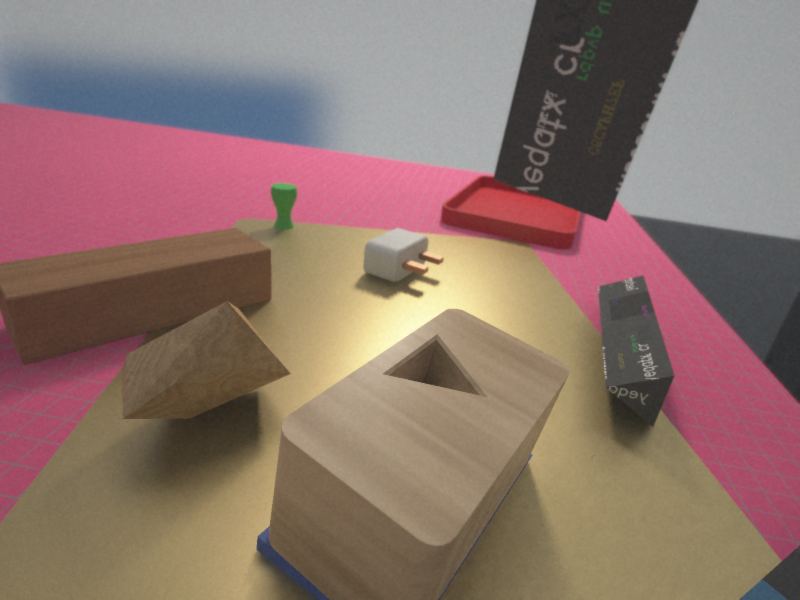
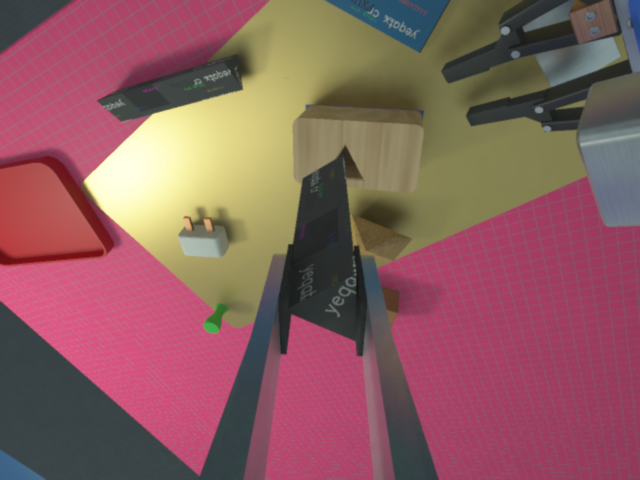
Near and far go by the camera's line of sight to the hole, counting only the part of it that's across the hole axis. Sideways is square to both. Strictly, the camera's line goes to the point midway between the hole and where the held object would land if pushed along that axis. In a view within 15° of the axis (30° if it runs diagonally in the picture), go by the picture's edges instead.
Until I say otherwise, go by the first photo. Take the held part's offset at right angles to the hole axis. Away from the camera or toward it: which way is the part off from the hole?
toward

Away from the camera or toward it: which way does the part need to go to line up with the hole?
away

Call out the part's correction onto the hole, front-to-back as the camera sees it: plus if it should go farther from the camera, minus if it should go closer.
+5.0 mm

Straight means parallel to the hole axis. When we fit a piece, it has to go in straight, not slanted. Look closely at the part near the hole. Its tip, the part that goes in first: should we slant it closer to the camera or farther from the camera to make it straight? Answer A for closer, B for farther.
A

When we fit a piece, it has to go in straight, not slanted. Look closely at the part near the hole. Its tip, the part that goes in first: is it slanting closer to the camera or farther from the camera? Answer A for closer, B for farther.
B

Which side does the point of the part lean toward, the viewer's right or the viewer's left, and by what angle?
The viewer's right, 3°

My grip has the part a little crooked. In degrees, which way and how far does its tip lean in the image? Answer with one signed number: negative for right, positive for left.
-3°

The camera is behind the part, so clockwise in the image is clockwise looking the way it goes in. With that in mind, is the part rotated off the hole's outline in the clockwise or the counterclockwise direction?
It's rotated off in the clockwise direction.

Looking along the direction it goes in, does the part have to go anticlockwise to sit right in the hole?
Yes

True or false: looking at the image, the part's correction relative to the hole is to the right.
False
